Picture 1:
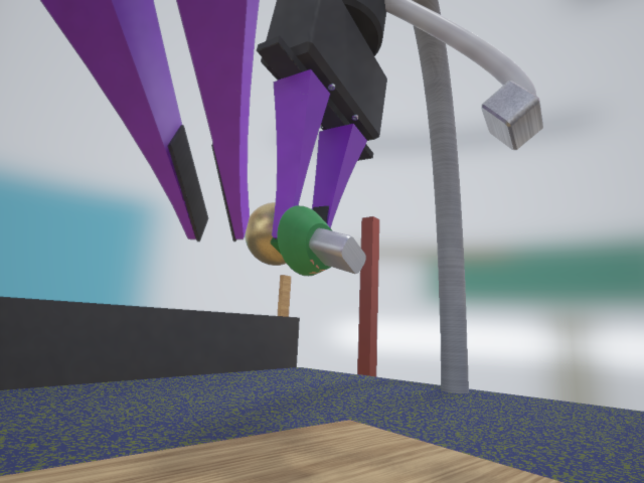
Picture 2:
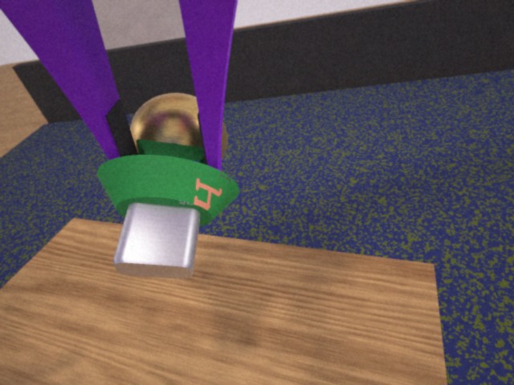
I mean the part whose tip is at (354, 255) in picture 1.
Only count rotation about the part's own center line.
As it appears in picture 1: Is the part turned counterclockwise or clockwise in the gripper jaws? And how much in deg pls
12° clockwise

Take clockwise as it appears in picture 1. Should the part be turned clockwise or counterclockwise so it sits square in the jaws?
Counterclockwise

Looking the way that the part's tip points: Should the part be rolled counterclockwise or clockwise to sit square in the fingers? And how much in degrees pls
12° clockwise

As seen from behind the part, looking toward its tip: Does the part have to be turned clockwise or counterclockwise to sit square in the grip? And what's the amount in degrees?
12° clockwise
